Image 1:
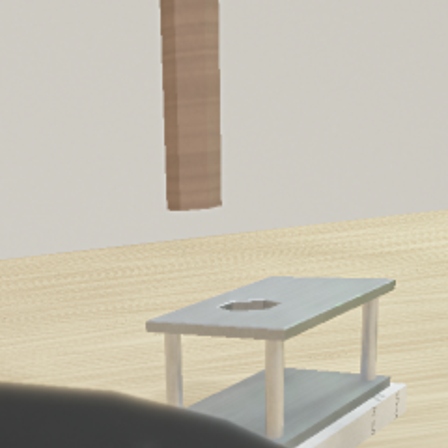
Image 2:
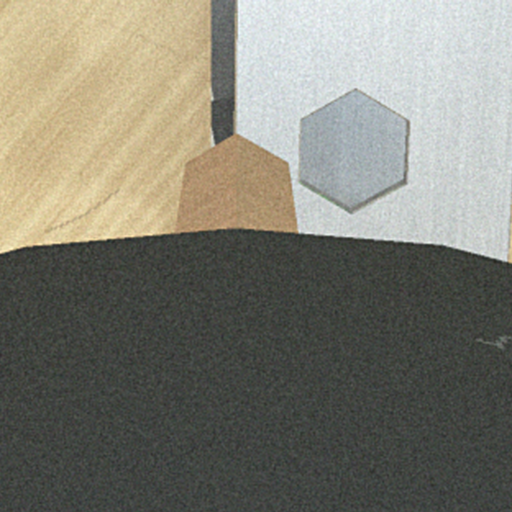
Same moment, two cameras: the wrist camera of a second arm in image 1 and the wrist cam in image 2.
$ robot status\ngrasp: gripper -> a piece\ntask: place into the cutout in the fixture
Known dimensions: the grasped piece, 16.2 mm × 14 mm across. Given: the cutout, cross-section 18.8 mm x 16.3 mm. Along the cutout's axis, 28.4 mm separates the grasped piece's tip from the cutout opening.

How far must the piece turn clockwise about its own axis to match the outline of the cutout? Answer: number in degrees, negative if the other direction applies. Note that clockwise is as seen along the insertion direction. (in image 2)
+1
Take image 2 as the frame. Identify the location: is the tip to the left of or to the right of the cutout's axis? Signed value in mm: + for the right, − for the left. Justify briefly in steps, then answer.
Tip at (237, 192), cutout at (353, 152)
Gap along the axis ≈ 28.4 mm
Pushed straight in, it lands at (237, 152)
Its miss has a component of 116.5 px to the left
Scale that way ≈ 6.56 px/mm
Offset = 116.5 / 6.56 = 17.8 mm
Answer: -17.8
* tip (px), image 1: (194, 208)
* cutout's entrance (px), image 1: (248, 305)
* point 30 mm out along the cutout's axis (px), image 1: (248, 200)
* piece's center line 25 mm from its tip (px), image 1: (192, 118)
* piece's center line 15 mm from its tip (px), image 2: (237, 217)
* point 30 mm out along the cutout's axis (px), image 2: (368, 194)
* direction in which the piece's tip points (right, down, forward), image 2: [-0.02, -0.35, 0.94]
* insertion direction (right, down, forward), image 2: [-0.02, -0.35, 0.94]
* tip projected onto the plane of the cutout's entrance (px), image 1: (196, 303)
